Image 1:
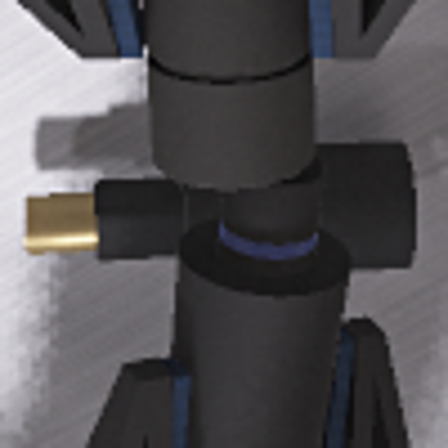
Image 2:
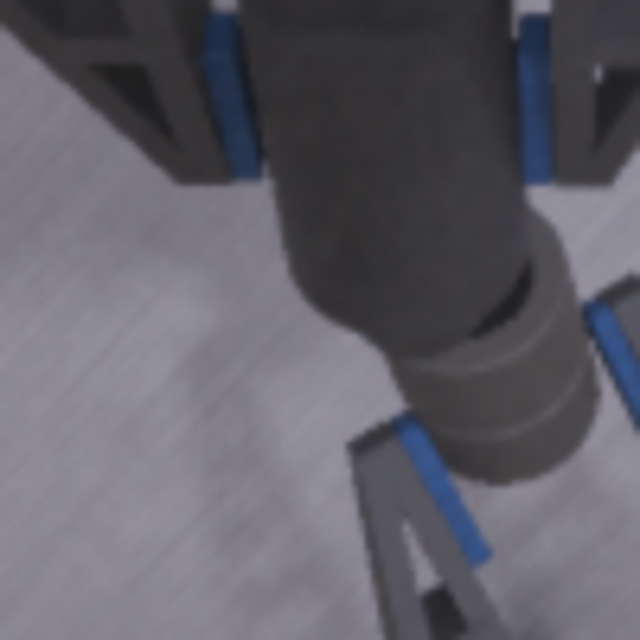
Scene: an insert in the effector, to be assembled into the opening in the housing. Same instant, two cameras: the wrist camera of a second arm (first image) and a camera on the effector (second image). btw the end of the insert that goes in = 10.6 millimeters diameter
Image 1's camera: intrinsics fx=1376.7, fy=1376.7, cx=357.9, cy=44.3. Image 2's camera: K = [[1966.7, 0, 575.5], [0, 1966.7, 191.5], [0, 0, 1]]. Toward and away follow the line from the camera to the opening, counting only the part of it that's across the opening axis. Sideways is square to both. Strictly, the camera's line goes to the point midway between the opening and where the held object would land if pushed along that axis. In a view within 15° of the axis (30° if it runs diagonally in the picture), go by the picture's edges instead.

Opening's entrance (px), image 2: (463, 277)
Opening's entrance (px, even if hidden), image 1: (234, 155)
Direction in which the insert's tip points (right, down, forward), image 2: [0.00, 0.57, 0.82]
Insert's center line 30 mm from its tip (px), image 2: (387, 78)
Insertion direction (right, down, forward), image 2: [0.13, 0.53, 0.84]
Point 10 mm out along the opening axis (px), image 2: (441, 214)
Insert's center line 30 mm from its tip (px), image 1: (247, 405)
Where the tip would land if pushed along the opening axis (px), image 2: (419, 310)
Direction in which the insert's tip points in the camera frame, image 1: [0.13, -0.94, -0.32]
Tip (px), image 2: (417, 305)
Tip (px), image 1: (276, 164)
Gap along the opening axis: 1 mm
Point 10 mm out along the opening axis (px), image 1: (237, 238)
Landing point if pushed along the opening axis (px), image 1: (276, 157)
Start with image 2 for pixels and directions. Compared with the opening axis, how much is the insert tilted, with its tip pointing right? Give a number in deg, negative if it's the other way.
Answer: -8
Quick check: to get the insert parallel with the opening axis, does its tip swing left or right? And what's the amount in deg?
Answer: Right, 8°
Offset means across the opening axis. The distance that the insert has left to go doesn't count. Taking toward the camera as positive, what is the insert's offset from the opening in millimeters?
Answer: 1 mm
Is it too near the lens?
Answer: Yes
